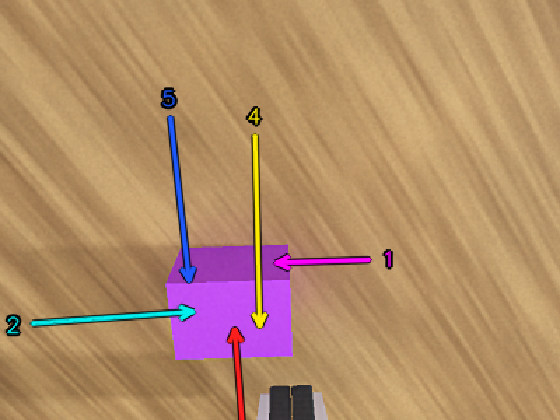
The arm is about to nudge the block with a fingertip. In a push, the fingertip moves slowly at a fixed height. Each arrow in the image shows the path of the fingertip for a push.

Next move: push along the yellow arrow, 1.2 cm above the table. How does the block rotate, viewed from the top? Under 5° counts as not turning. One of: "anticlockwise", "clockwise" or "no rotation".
clockwise
